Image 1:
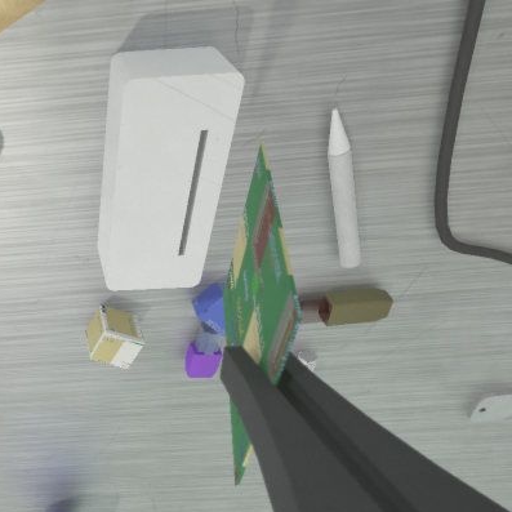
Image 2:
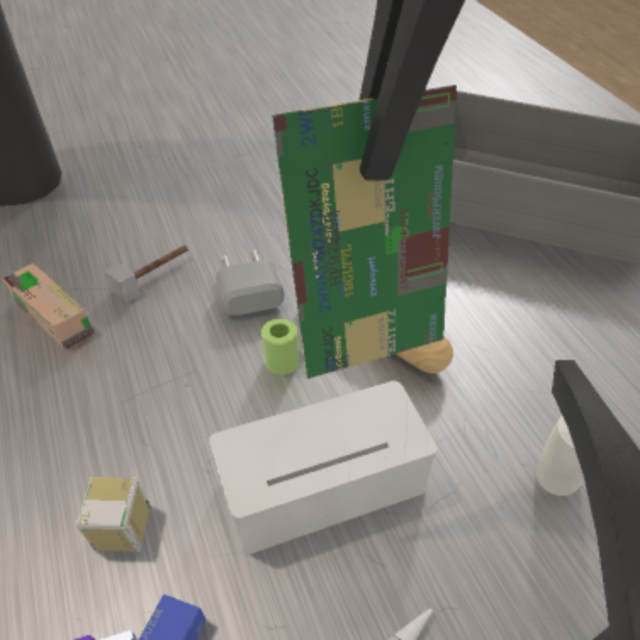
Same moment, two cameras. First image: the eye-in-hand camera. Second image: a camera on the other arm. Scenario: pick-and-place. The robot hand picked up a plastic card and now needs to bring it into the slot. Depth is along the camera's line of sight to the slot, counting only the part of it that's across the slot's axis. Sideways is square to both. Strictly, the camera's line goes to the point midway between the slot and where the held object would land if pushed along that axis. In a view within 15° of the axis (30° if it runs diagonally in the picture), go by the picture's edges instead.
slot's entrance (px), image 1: (192, 197)
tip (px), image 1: (241, 225)
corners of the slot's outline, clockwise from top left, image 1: (201, 130), (208, 129), (184, 255), (177, 255)
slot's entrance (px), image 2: (329, 463)
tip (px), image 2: (377, 358)
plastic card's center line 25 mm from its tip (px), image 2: (375, 297)
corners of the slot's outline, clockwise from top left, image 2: (266, 480), (387, 442), (389, 447), (268, 486)
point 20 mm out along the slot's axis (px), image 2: (329, 437)
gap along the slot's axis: 59.2 mm
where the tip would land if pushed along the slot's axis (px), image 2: (368, 448)
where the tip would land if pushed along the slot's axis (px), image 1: (197, 153)
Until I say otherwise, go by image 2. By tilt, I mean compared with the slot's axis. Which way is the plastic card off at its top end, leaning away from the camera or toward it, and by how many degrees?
Away from the camera, 12°
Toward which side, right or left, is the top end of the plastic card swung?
left
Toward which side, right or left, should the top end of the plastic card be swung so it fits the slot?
right
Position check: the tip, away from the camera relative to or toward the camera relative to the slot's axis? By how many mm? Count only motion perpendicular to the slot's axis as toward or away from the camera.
away, 8.9 mm
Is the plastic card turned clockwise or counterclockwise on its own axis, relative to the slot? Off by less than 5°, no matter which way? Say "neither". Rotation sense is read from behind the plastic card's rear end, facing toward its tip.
neither
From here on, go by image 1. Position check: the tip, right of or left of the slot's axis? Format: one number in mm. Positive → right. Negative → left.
9.7
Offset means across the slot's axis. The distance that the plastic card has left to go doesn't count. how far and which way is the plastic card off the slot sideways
9.7 mm right
